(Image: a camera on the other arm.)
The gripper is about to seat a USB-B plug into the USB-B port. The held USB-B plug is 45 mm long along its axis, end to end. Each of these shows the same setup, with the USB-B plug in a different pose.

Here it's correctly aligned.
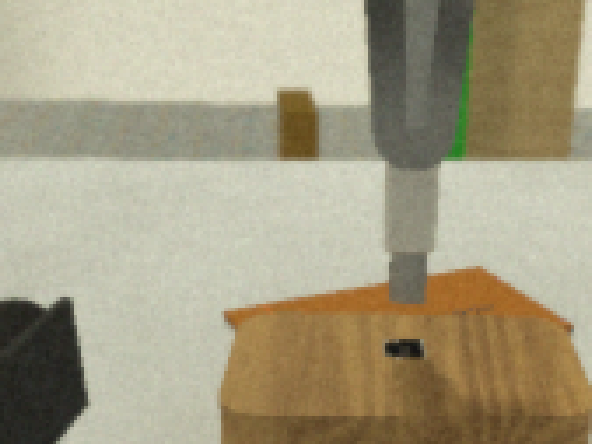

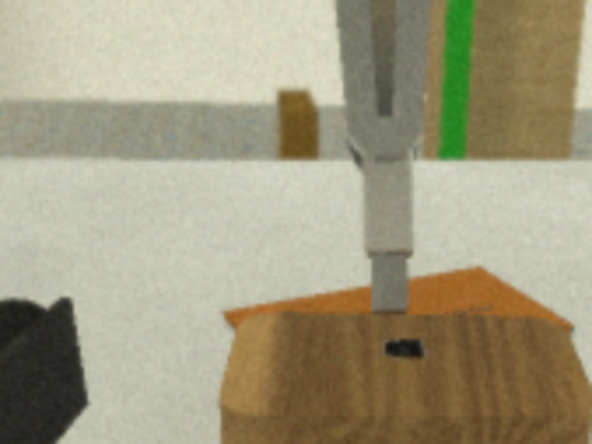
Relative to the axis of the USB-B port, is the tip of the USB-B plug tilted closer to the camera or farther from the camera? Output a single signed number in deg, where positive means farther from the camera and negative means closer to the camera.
-30
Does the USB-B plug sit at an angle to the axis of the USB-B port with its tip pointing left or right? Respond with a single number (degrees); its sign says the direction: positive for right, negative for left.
3
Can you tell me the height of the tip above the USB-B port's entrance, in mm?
8.3 mm

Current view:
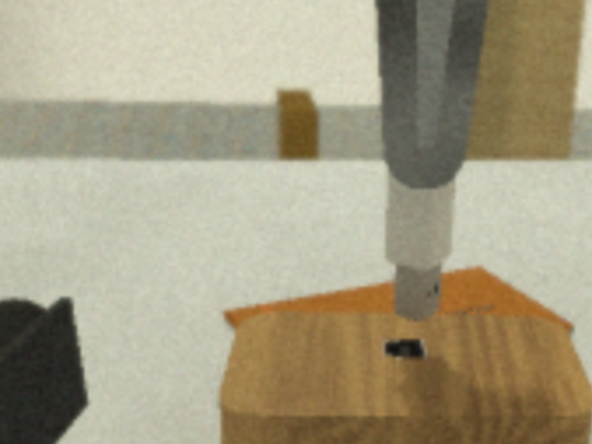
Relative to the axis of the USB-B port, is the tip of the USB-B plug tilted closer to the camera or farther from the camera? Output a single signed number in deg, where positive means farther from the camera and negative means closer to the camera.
-2
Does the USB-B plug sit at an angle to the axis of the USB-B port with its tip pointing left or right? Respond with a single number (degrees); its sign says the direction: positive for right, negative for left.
0
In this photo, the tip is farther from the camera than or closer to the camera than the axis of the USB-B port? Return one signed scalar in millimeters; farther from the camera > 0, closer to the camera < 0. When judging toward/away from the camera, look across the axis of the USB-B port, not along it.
0.3
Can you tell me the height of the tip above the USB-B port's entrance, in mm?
8.3 mm

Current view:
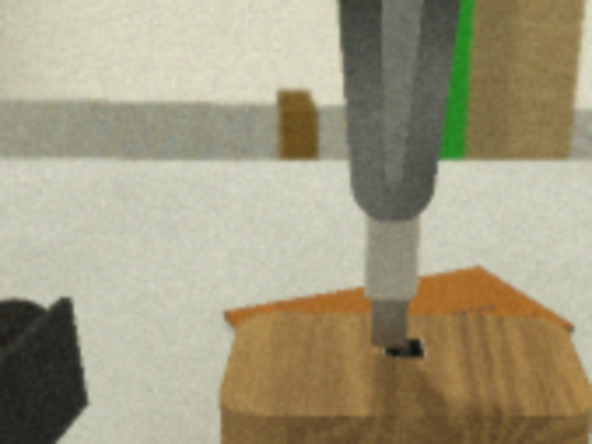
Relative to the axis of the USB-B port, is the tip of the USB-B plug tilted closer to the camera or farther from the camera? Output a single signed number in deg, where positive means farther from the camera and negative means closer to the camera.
2
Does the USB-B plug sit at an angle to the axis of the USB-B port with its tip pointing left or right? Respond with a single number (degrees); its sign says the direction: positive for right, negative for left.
0
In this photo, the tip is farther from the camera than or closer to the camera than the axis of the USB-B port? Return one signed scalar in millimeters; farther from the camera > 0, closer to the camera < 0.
-3.2
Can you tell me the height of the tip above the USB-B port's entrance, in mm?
3.6 mm

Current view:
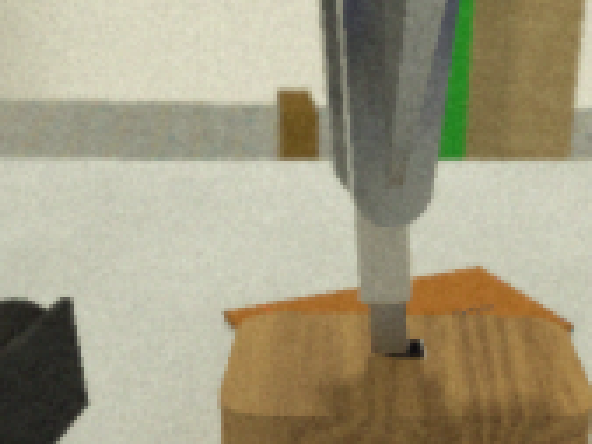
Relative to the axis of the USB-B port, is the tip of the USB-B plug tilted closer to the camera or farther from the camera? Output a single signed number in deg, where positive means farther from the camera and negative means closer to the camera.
-3
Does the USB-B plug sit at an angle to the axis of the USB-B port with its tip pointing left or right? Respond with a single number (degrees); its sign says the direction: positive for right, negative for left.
5
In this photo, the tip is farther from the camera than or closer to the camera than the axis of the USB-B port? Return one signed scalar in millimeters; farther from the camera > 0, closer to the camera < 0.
-0.7
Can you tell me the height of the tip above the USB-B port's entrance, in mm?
0.6 mm

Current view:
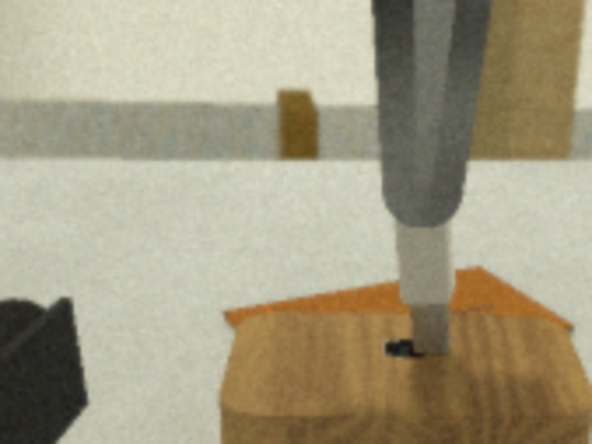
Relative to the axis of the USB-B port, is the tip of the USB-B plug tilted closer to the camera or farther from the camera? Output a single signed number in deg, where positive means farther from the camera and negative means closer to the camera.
-2
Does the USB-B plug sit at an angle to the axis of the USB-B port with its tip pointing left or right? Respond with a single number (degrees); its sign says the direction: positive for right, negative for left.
6
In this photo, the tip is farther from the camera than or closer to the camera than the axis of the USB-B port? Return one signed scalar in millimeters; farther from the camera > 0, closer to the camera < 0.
0.1
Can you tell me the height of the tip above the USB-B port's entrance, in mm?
0.6 mm

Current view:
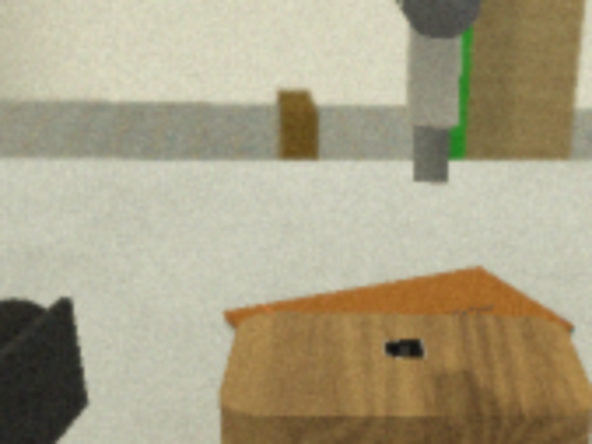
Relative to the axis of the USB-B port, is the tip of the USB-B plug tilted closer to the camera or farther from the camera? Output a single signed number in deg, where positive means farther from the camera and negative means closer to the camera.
-3
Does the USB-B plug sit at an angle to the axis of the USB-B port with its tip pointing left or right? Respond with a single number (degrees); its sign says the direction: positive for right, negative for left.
1
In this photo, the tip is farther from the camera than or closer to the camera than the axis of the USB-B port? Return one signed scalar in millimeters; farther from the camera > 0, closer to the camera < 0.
11.9
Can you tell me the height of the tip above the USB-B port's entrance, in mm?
34.1 mm

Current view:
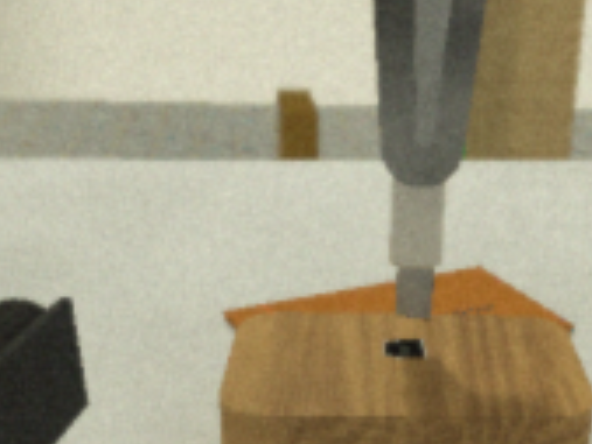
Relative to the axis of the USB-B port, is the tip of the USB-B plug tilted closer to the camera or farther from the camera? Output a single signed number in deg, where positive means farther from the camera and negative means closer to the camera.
0
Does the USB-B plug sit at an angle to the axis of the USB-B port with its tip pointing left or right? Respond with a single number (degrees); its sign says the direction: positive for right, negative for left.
0
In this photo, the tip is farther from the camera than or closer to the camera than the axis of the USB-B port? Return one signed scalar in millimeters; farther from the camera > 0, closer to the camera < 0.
-0.4
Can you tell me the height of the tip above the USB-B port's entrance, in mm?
9.0 mm
